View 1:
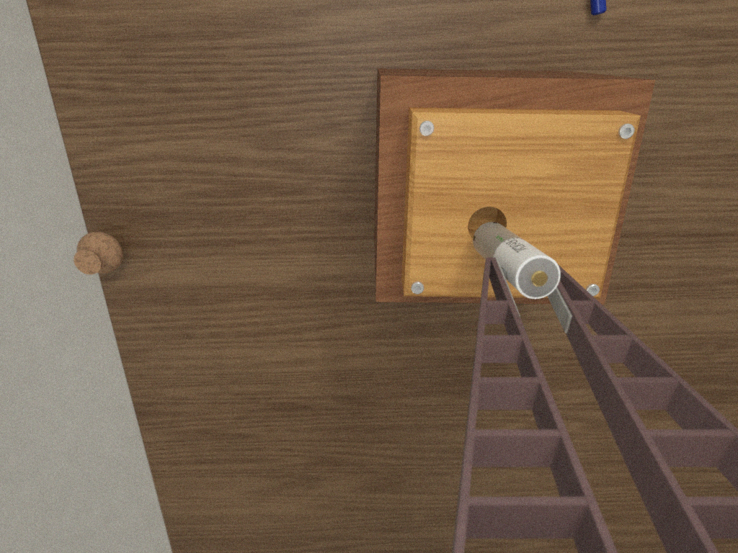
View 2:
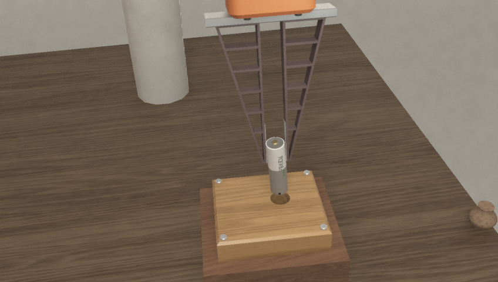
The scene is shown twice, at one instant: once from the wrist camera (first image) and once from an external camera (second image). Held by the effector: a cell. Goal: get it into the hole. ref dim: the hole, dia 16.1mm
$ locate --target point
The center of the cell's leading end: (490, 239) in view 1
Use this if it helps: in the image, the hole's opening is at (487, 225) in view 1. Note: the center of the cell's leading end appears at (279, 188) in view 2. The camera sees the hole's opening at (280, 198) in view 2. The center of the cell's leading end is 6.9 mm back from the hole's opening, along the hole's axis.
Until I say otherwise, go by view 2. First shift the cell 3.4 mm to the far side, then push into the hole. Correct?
No. That move goes the wrong way. Swing the cell's tail end 3.4 deg right and 6.4 deg to the far side, pivoting on its leading end. Move the cell 3.4 mm to the near side. Then push it straight in.

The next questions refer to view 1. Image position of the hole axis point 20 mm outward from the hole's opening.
(498, 242)

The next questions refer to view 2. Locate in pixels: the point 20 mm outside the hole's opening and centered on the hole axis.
(279, 178)

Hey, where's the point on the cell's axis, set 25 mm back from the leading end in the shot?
(277, 166)

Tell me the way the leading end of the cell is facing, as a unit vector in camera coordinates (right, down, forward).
[0.10, 0.75, 0.65]

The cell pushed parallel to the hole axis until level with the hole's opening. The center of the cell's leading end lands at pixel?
(279, 195)

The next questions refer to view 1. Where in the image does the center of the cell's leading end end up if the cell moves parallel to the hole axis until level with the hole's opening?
(486, 233)
